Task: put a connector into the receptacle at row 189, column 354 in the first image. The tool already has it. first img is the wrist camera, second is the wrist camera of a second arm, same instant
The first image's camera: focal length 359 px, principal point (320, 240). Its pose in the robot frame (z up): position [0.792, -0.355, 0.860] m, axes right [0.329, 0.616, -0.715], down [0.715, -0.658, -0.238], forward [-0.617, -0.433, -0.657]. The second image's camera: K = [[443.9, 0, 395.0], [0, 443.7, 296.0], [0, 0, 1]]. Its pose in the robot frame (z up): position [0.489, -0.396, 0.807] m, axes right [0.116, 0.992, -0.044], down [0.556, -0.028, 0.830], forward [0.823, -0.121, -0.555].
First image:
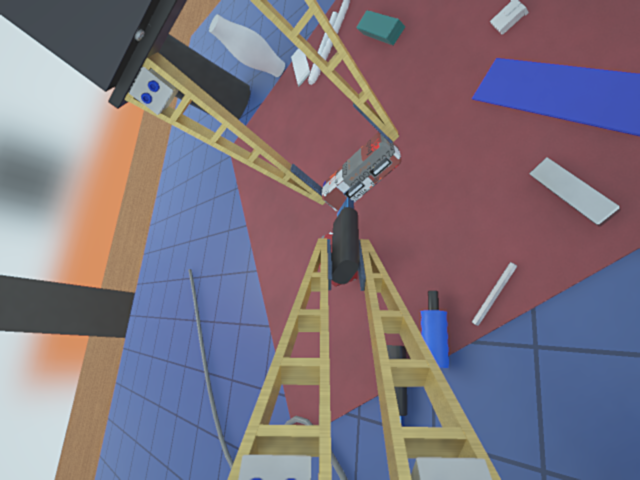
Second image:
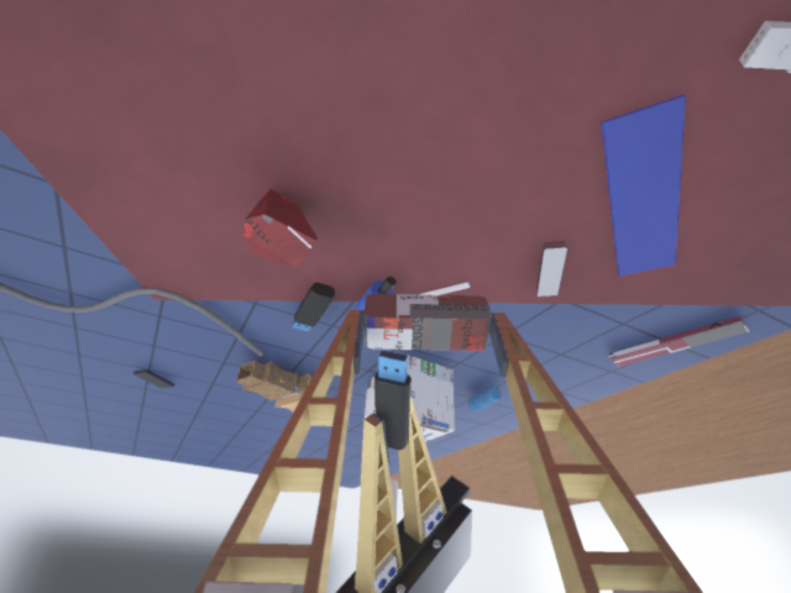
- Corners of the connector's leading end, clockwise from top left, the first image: (347, 197), (354, 200), (344, 216), (337, 213)
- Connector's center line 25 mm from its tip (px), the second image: (392, 398)
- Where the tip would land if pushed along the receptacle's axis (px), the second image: (393, 335)
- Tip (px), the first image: (345, 207)
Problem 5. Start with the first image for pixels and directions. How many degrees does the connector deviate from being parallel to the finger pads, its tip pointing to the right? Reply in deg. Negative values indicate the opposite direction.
3
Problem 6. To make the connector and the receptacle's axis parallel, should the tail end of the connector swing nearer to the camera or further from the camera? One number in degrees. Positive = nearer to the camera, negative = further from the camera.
0
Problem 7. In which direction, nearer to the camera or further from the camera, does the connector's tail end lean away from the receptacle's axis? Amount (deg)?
0°
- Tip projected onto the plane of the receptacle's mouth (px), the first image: (345, 197)
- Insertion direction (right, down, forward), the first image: [0.07, -0.61, 0.79]
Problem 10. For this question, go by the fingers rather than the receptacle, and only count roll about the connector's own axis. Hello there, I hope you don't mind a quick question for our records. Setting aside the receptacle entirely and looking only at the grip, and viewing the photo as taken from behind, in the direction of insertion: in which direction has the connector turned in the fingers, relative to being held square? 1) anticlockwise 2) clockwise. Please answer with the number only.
2
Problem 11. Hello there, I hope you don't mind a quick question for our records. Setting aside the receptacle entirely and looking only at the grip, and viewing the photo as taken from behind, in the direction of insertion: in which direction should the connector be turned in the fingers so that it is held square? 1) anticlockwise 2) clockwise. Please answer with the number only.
1
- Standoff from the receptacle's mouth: 10.7 mm
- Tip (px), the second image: (393, 355)
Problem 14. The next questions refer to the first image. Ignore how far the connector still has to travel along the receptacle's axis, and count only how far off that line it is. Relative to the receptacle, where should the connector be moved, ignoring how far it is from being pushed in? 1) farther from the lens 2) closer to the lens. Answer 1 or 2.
2
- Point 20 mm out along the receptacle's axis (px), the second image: (408, 372)
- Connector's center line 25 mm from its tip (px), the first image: (345, 233)
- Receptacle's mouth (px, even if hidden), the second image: (409, 335)
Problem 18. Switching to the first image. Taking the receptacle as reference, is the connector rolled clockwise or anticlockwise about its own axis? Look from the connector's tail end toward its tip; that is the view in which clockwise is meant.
Anticlockwise
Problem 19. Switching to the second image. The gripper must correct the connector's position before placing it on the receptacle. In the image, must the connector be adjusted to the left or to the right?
To the right
